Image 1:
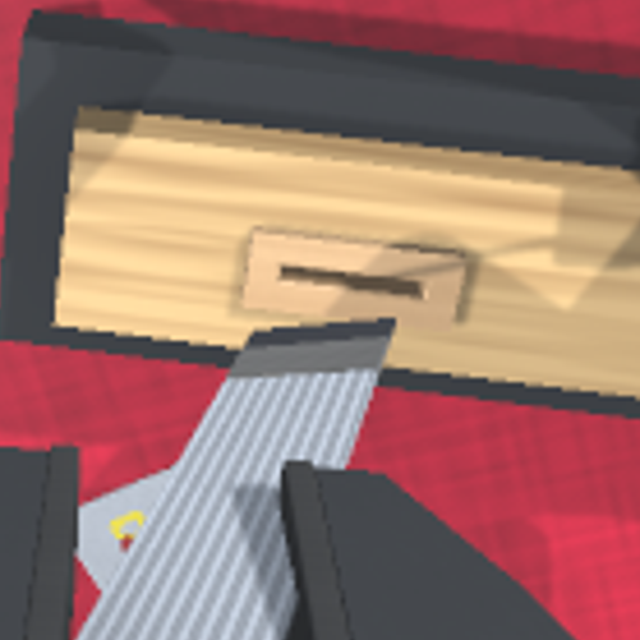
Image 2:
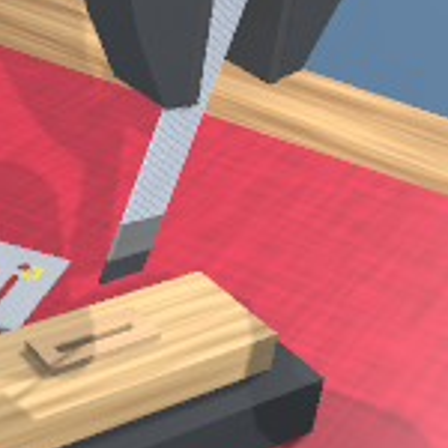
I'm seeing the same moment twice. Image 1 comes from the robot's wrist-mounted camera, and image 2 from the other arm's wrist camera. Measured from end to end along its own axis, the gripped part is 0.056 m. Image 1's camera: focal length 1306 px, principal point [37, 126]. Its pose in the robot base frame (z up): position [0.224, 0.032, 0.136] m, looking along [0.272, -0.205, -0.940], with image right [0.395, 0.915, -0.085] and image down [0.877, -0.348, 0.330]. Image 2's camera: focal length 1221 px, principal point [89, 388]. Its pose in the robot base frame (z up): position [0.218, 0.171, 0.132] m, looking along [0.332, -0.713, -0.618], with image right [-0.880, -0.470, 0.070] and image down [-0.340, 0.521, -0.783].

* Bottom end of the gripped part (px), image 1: [323, 327]
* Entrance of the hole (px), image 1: [353, 282]
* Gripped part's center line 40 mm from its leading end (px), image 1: [198, 594]
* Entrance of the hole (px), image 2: [94, 336]
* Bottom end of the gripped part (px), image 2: [120, 276]
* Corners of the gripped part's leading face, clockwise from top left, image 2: [97, 282], [139, 269], [142, 270], [101, 284]
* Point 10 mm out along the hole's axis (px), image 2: [99, 283]
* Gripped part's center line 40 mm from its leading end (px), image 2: [216, 24]
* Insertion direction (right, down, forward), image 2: [-0.07, 0.78, 0.62]
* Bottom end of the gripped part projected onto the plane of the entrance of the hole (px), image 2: [115, 329]
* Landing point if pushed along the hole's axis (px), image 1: [310, 278]
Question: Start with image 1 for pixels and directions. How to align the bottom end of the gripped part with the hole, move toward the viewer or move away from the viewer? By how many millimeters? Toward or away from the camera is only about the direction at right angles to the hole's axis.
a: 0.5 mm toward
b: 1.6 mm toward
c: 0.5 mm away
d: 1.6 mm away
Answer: d
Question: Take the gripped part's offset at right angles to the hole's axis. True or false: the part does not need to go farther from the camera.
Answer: False
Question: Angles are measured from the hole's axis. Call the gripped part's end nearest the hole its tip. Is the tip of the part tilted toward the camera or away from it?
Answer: away
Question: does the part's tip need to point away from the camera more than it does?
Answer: no
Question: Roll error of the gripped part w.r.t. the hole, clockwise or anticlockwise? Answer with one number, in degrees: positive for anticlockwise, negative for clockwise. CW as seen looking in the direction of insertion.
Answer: 21.8
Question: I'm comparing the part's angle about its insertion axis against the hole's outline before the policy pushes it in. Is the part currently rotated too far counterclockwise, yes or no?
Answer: Yes.
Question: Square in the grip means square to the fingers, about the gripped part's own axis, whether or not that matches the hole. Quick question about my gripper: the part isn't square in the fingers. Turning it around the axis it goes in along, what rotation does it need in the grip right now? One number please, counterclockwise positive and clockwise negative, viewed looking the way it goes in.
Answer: -17.6°
